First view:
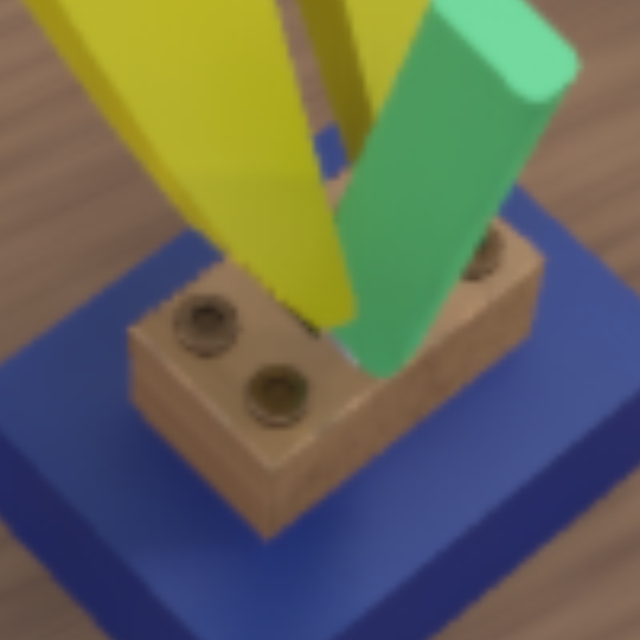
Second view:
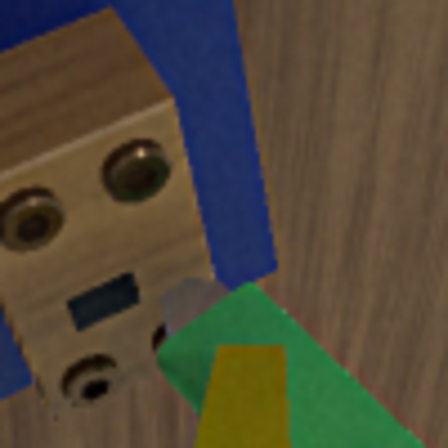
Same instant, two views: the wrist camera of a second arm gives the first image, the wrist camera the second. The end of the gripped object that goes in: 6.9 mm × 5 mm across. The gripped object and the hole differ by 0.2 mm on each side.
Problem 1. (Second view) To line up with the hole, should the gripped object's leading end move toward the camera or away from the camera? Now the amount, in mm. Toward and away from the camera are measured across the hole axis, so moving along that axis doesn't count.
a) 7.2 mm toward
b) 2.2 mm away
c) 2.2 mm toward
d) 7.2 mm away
c
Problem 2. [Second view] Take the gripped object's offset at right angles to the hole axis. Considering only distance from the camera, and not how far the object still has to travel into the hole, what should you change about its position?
Move it closer to the camera
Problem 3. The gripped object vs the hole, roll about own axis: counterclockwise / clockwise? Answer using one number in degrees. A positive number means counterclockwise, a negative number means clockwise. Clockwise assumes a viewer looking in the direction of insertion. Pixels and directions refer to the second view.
3
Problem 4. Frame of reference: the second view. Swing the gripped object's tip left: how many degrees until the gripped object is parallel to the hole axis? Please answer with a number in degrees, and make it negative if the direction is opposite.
-11
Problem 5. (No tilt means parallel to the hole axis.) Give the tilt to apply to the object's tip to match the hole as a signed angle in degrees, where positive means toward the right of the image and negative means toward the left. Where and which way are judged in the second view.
+11°
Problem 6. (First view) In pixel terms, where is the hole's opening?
[310, 299]
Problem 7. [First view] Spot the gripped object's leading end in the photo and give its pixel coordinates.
[347, 341]
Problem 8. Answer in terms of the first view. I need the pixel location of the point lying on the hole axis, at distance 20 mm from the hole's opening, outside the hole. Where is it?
[320, 189]
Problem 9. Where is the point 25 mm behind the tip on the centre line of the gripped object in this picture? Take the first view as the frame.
[397, 242]
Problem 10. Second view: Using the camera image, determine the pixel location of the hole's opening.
[104, 301]
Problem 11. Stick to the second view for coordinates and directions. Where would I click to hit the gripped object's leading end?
[175, 294]
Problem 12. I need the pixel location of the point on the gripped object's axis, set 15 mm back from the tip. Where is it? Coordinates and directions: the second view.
[267, 389]
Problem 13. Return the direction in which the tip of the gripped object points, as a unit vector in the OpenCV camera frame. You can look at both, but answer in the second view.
[-0.63, -0.61, 0.48]
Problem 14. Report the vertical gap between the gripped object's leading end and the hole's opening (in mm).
2.0 mm
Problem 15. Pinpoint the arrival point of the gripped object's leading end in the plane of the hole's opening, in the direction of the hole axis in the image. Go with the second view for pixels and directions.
[167, 281]
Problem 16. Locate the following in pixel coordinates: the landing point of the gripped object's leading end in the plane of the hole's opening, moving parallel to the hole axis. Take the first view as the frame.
[346, 351]
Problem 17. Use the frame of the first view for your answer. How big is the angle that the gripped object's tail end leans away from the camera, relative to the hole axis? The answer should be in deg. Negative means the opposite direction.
-8
